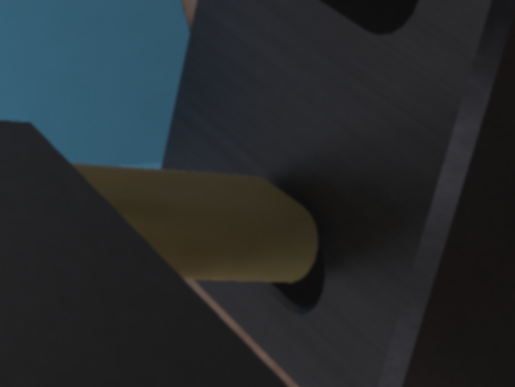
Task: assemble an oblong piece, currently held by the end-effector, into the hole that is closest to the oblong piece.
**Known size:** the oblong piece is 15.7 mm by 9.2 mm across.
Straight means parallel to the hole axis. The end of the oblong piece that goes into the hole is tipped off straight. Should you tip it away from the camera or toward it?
toward
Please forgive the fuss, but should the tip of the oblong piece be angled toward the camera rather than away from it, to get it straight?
Yes
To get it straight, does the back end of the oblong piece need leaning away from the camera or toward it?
Away from the camera
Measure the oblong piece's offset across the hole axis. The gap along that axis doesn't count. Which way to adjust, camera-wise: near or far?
Far.
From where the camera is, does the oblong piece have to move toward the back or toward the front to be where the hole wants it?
back
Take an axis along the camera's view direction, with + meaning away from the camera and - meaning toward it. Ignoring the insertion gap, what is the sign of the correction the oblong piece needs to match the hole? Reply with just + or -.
+
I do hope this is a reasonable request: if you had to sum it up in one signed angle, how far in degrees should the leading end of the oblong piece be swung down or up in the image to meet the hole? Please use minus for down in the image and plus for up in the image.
+6°
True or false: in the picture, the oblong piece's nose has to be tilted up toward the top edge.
True
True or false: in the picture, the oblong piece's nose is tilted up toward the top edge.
False
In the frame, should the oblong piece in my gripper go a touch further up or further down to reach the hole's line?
down
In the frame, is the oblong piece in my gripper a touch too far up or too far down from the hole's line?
up
